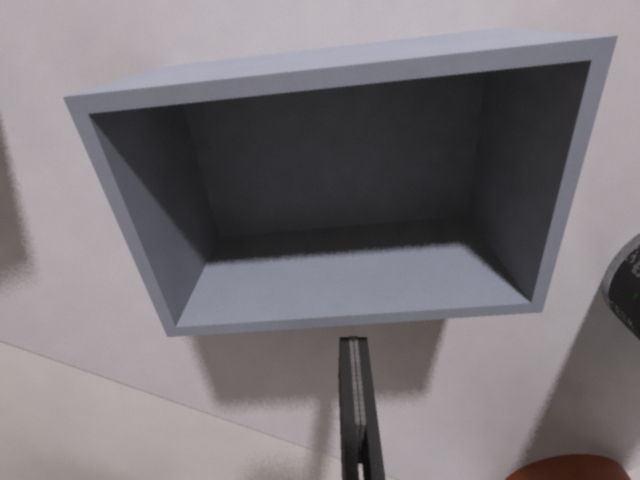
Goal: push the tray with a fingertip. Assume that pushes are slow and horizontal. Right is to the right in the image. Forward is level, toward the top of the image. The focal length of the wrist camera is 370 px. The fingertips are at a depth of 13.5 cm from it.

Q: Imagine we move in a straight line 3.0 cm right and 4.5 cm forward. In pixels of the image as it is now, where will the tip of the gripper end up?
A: (458, 253)

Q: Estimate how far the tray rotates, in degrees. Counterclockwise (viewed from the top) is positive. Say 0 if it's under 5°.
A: 23
